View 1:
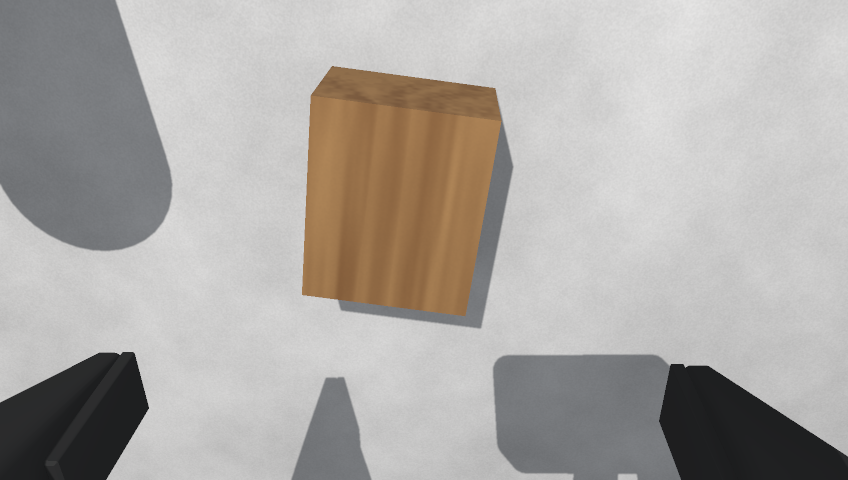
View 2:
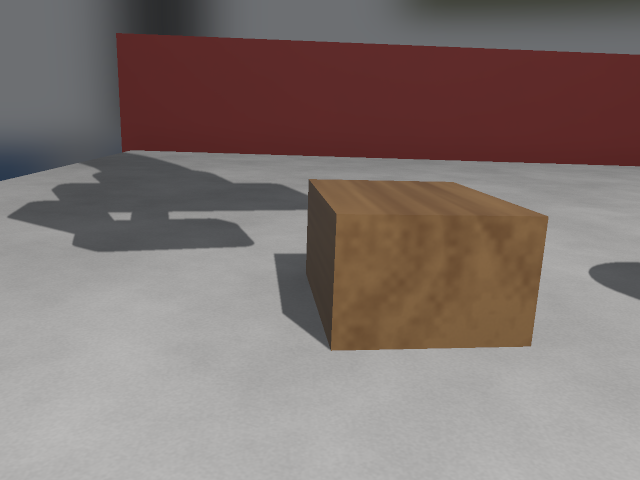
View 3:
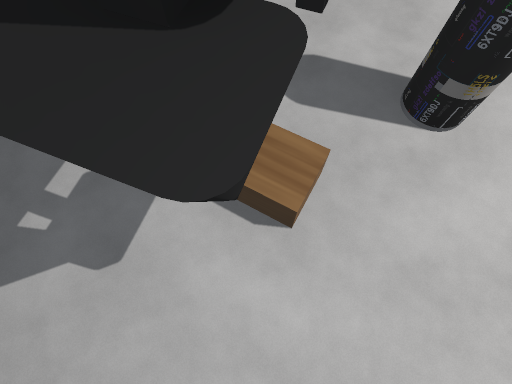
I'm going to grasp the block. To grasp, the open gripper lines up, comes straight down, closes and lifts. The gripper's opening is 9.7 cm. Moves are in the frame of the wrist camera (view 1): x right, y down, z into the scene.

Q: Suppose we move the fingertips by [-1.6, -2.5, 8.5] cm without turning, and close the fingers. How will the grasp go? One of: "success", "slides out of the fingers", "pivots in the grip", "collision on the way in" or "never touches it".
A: success
